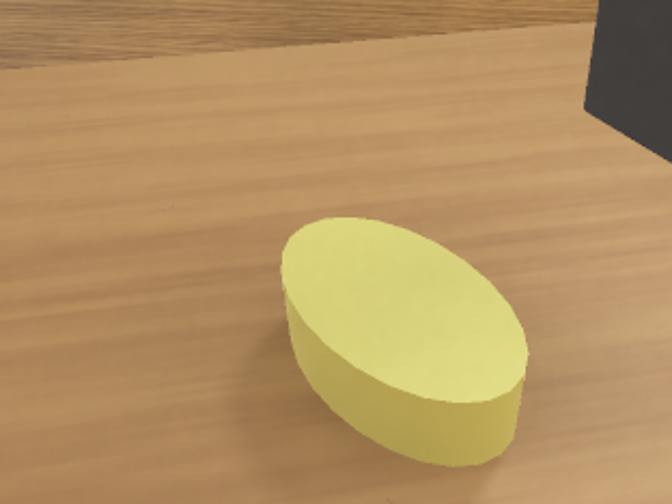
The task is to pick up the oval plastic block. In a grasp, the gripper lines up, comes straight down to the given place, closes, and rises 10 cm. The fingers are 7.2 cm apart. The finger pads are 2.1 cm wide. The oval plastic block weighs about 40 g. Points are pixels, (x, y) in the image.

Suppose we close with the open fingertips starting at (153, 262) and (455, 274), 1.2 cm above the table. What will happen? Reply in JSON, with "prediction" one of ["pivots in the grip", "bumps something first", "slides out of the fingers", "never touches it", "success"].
{"prediction": "bumps something first"}
